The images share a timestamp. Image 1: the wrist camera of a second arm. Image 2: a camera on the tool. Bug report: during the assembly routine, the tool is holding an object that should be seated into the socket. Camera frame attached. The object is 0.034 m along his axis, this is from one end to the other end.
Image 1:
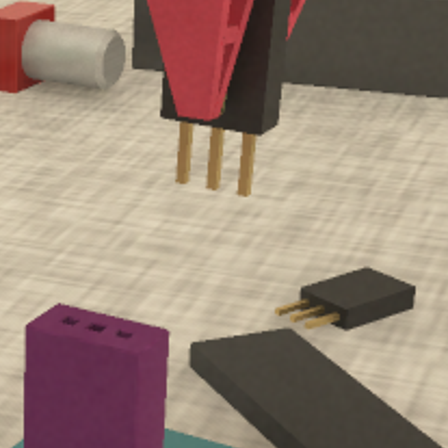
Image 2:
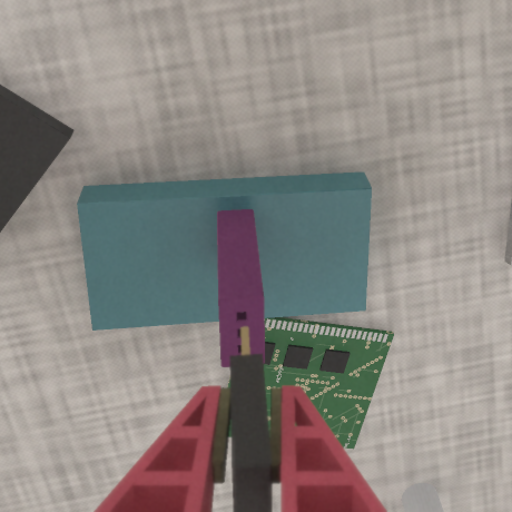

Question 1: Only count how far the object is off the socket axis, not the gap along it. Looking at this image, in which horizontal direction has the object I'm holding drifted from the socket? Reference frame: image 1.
To the right.

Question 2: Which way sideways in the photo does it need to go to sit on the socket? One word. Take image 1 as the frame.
left

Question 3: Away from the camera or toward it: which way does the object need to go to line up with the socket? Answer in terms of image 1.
away
